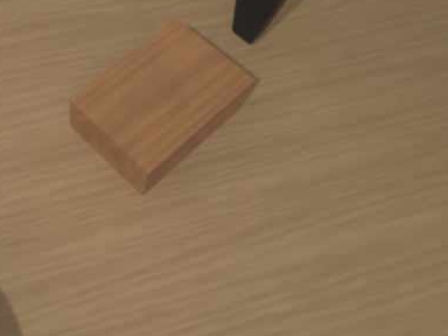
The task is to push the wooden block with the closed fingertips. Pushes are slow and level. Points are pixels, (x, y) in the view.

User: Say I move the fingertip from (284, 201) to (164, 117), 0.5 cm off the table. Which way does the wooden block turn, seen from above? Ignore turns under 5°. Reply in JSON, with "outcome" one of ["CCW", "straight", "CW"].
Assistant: {"outcome": "straight"}
